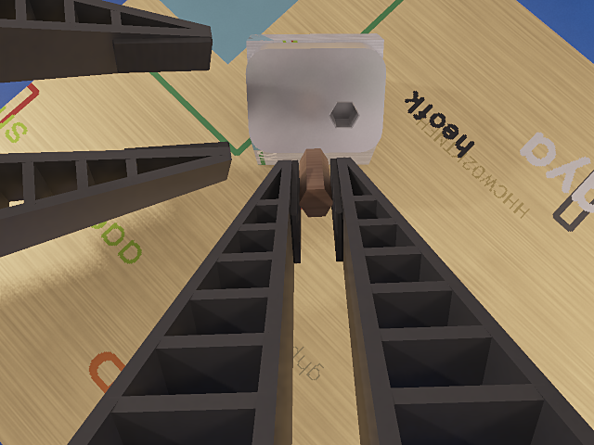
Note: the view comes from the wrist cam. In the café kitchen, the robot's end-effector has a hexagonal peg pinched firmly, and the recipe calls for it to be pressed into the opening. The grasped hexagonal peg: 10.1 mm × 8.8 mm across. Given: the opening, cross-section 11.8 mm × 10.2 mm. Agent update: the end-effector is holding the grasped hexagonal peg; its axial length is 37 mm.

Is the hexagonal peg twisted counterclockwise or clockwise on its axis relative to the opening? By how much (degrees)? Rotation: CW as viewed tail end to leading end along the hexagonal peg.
3 degrees counterclockwise
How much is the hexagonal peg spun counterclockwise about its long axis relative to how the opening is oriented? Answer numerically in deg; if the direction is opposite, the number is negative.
3
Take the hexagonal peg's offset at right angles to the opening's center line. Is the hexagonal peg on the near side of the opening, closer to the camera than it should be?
No
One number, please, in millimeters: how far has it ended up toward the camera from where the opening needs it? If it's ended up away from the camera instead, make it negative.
-5.6 mm
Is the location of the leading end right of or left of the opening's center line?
left
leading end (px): (313, 160)
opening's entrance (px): (344, 115)
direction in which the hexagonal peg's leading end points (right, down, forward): [0.01, -0.44, 0.90]
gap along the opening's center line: 31.5 mm
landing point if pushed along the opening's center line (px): (312, 134)
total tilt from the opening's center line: 0 degrees
